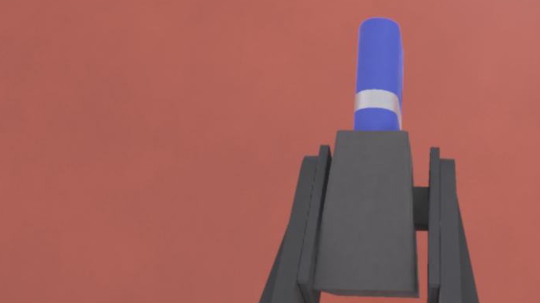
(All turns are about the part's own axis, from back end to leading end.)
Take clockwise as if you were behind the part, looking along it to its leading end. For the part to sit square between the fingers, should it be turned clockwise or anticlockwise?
clockwise
